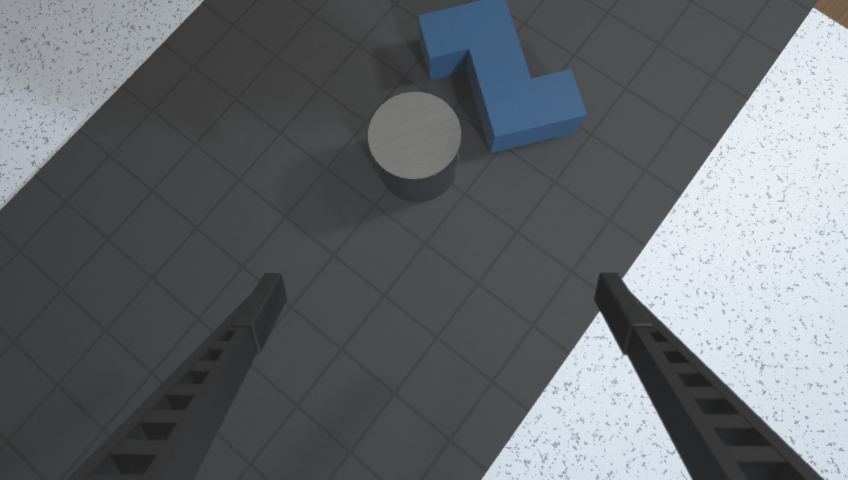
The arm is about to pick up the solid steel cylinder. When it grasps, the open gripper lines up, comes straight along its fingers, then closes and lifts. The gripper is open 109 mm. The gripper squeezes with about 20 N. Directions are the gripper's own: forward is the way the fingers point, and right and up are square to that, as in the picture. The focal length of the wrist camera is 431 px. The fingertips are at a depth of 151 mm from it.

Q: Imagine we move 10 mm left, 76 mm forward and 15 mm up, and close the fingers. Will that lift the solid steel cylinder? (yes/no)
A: yes

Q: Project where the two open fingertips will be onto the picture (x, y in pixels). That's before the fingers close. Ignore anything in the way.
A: (306, 172) and (529, 170)
